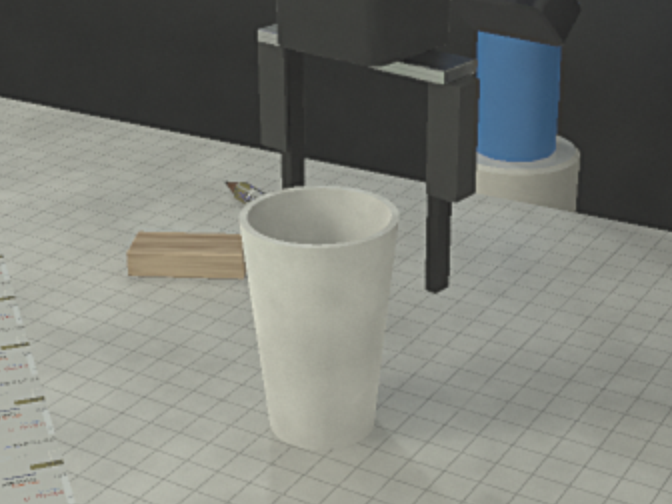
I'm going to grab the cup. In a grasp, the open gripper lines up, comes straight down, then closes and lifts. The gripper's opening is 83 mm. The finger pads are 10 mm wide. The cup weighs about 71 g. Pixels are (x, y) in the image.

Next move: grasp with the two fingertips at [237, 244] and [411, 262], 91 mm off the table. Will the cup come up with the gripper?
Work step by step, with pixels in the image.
Way in: clear.
The fingers overlap it by 19 mm from their tips.
Width at the pads: 71 mm
Once gripped, the pads press on it head-on.
Weight: about 71 g
Center of mass: [320, 325], 0 mm horizontally from the middle of where it's gripped
The pads can hold that.
Answer: Yes.
